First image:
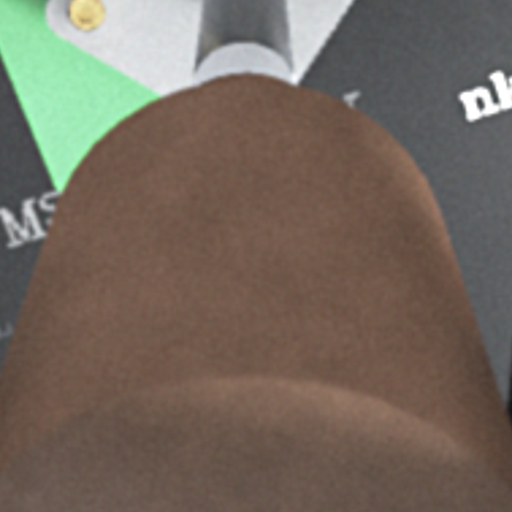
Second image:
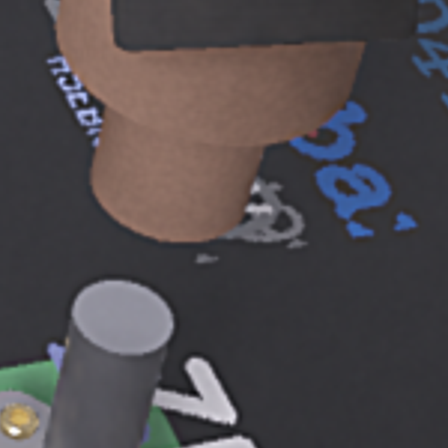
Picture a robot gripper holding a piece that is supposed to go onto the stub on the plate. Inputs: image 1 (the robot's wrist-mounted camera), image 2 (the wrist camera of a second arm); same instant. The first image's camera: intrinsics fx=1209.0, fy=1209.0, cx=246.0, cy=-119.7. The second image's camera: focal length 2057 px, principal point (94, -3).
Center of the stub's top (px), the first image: (243, 92)
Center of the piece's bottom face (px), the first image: (246, 159)
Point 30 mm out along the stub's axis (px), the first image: (243, 227)
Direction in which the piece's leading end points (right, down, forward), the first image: [0.00, -0.20, 0.98]
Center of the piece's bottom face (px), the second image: (169, 188)
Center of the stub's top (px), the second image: (123, 316)
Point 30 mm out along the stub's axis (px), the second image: (173, 112)
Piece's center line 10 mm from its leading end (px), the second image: (187, 116)
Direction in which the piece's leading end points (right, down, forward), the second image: [-0.16, 0.79, 0.59]
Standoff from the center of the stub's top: 19.9 mm
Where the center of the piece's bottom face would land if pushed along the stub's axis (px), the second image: (136, 319)
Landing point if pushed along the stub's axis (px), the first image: (246, 79)
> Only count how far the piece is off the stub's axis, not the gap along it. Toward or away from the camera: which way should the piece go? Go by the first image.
Away from the camera
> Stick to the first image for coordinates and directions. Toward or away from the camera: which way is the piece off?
Toward the camera
